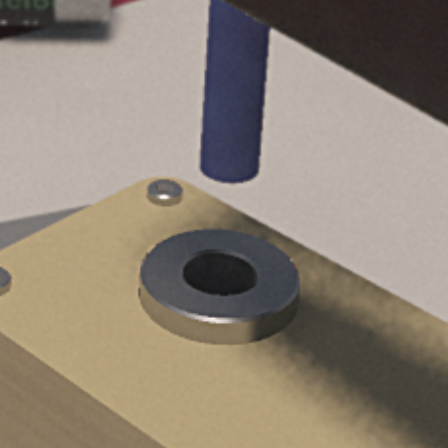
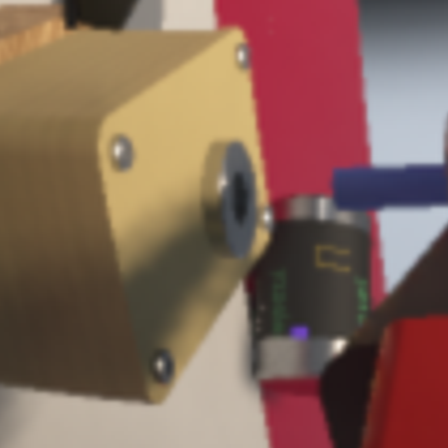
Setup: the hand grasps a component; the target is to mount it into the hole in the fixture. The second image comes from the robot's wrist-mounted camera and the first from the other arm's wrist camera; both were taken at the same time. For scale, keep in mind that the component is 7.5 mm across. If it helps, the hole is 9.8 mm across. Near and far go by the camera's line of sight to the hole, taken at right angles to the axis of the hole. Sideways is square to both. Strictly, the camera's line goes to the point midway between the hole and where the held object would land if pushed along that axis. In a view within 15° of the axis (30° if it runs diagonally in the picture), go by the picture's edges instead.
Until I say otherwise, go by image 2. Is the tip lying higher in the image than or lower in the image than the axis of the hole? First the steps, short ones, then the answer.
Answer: Tip at [336, 189], hole at [241, 198]
Gap along the axis ≈ 17.8 mm
Pushed straight in, it lands at [235, 190]
Its miss has a component of 8.5 px toward the top of the picture
Scale that way ≈ 5.69 px/mm
Offset = 8.5 / 5.69 = 1.5 mm
=> Higher
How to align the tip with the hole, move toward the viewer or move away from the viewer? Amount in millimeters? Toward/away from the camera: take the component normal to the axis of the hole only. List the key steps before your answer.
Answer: Image 2: tip at [336, 189], hole at [241, 198]
Image 1: tip at [229, 167], hole at [220, 271]
Let g be the gap along the axis, d the offset away from image 2's camera, and s the offset downward in image 2
s ≈ -1.5 mm
In image 2 it looks 16.0 mm out along the axis: 0.95 g + 0.3 d = 16.0
In image 1 it looks 0.2 mm across the axis (right is positive): -0.5 d + 0.86 s = 0.2
Solving: g = 17.8 mm, d = -3.0 mm
=> 3.0 mm away
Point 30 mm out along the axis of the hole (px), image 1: [234, 67]
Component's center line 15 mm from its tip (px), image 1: [236, 60]
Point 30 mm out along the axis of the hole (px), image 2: [412, 195]
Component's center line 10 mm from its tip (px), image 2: [395, 187]
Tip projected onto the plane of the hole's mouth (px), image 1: [220, 286]
